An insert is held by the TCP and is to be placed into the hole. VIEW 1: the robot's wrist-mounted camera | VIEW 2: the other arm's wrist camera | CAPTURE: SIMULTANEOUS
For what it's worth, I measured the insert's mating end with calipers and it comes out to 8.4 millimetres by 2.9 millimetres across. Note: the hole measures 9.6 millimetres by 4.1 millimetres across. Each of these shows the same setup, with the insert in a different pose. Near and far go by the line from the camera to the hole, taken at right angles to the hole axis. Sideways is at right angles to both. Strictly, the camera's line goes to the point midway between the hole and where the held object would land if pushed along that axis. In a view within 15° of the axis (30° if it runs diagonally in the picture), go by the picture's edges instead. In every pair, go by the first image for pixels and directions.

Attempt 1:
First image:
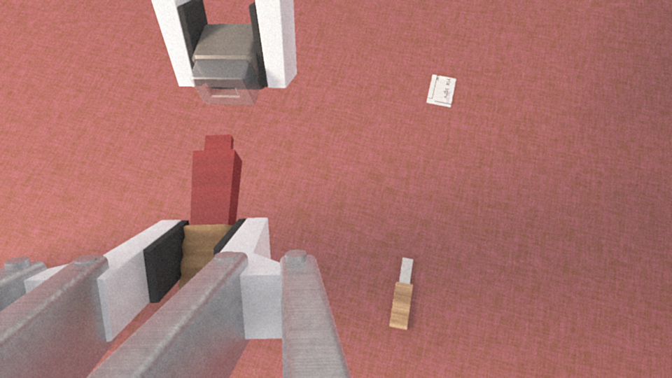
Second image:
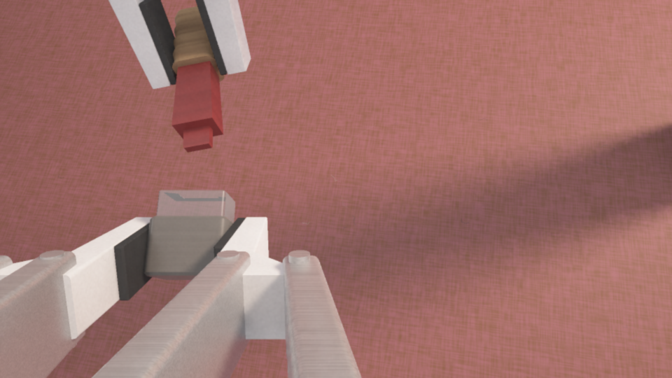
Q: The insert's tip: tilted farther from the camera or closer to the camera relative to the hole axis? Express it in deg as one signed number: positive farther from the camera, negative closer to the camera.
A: -5.4

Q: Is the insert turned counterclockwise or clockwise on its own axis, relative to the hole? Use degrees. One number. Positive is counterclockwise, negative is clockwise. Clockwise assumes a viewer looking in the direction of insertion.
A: -6.6

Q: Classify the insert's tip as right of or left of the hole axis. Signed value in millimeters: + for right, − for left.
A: 3.4

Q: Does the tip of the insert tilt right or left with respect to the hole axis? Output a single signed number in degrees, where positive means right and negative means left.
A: -12.1

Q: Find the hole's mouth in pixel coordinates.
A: [222, 92]

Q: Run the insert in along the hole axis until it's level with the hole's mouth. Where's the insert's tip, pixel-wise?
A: [232, 97]

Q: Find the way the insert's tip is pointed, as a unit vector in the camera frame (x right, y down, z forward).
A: [-0.02, -0.95, 0.31]

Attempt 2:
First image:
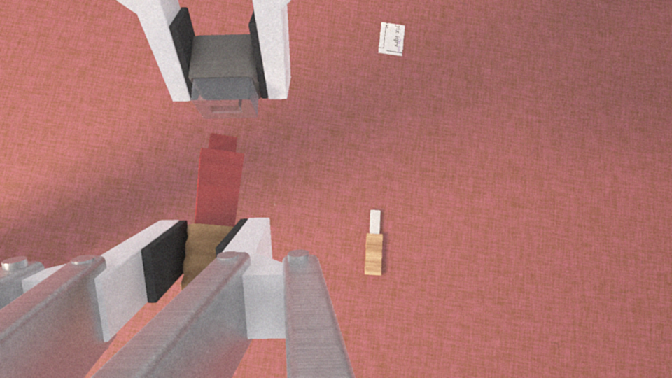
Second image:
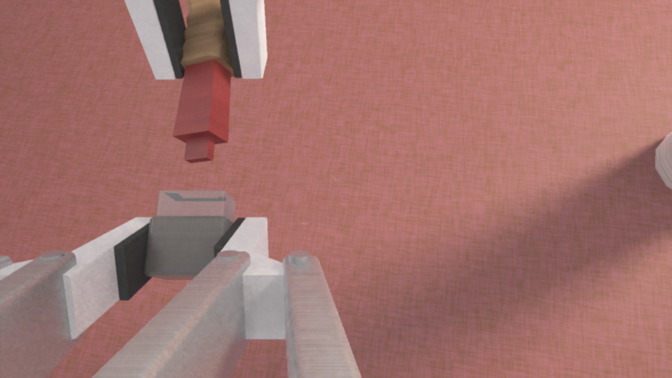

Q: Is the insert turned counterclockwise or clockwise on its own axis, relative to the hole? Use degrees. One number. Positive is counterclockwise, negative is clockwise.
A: -21.7

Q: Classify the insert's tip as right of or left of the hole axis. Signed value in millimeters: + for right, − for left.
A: 0.1

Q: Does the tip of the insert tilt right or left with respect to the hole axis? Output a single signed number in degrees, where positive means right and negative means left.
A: 1.1

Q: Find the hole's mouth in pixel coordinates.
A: [225, 109]

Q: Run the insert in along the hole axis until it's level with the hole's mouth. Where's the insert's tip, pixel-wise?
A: [226, 107]

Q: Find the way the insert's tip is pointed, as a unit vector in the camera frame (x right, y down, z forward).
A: [0.01, -0.95, 0.31]
